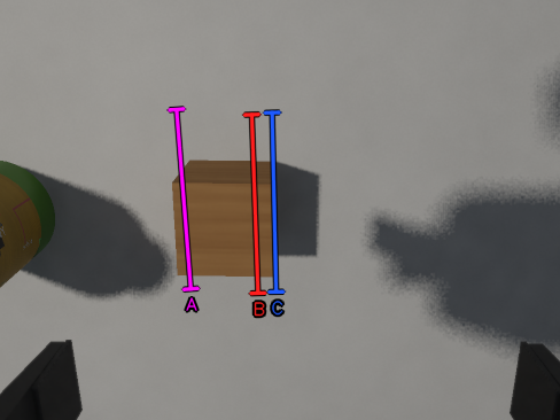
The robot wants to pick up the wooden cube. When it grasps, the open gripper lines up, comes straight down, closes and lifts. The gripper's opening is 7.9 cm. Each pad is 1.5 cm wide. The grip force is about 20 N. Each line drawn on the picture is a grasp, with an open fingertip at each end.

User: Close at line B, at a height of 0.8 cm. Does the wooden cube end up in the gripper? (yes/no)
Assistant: yes
